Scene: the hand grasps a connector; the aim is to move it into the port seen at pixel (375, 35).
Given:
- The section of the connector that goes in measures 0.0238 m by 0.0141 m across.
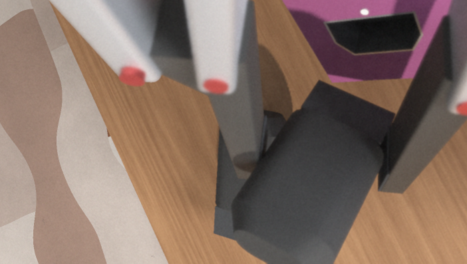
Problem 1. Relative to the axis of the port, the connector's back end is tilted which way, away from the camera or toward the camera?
Toward
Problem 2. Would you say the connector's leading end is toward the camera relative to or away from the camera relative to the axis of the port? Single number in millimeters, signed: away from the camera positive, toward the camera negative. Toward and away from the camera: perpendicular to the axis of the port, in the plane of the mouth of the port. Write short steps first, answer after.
Tip at (352, 110), port at (375, 35)
Gap along the axis ≈ 14.5 mm
Pushed straight in, it lands at (360, 70)
Its miss has a component of 37.4 px away from the camera
Scale that way ≈ 2.06 px/mm
Offset = 37.4 / 2.06 = 18.2 mm
Final answer: +18.2
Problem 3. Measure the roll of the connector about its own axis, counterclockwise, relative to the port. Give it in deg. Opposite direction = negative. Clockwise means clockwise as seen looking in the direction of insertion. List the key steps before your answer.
Across its tip, its midline runs from (316, 94) to (390, 127)
Matched to the port, that would run from (317, 106) to (390, 115)
So it's rolled about 26° clockwise
Final answer: -26
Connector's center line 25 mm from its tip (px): (315, 174)
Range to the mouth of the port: 14.9 cm
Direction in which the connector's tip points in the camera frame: [0.47, -0.68, 0.57]
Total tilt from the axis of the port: 17°
